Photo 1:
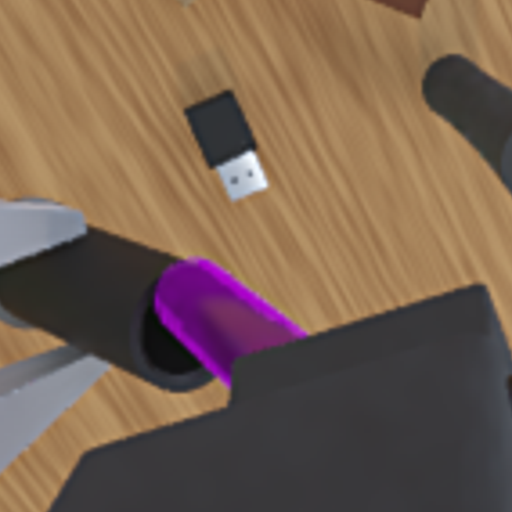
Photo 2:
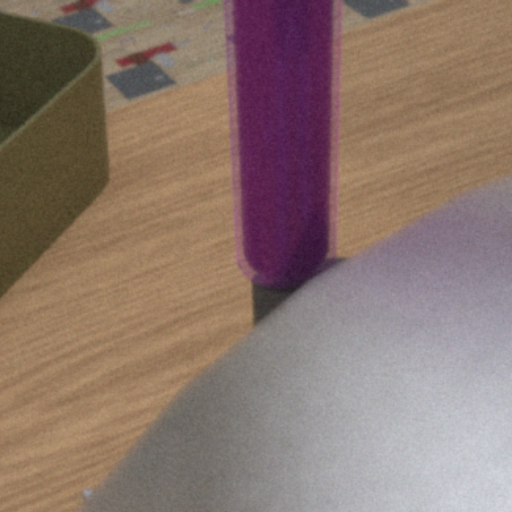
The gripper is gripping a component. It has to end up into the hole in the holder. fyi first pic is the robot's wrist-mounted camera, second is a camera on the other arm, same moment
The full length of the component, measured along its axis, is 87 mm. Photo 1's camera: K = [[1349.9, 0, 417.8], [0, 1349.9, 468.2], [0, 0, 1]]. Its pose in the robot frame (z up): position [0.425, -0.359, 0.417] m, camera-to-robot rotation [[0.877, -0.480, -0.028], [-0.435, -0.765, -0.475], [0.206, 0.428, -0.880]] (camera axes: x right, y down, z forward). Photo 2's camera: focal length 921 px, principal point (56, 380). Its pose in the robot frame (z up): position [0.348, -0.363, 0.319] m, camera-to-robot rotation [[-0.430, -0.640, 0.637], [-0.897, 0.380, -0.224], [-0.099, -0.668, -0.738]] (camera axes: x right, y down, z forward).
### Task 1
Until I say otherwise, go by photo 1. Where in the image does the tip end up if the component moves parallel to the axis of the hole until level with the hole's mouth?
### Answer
(186, 293)
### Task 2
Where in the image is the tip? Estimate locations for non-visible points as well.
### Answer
(192, 295)
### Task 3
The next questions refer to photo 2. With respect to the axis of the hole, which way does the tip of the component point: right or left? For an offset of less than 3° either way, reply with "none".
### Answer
none
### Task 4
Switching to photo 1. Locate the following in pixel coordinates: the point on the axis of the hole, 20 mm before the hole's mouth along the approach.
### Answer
(280, 369)
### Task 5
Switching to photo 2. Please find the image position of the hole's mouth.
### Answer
(333, 274)
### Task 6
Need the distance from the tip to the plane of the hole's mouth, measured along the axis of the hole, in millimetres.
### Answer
1.4
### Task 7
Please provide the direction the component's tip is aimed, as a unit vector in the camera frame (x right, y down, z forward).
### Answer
[0.15, 0.81, 0.57]
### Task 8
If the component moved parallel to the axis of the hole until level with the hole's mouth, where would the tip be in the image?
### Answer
(286, 278)
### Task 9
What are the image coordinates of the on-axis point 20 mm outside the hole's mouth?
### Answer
(330, 68)
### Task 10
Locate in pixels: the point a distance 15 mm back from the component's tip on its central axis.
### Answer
(284, 123)
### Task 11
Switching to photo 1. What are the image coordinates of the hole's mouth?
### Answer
(187, 330)
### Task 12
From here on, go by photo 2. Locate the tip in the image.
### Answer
(285, 265)
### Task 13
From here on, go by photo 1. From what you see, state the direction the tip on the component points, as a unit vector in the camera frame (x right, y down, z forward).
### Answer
[-0.41, -0.34, 0.85]
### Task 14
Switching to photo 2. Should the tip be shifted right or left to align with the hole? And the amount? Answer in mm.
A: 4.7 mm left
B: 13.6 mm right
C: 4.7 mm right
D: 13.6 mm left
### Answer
C
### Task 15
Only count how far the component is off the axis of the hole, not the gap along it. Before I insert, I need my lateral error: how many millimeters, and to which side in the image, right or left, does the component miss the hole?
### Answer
4.7 mm, left
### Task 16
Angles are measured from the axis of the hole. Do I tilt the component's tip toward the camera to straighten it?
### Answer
Yes.
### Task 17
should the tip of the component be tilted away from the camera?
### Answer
no
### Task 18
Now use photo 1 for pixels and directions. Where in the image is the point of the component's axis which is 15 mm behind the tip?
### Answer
(227, 326)
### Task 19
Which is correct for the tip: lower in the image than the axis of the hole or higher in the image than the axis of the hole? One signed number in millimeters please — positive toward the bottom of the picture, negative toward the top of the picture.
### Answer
-4.2
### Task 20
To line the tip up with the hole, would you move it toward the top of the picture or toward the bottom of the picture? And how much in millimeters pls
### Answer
4.2 mm down
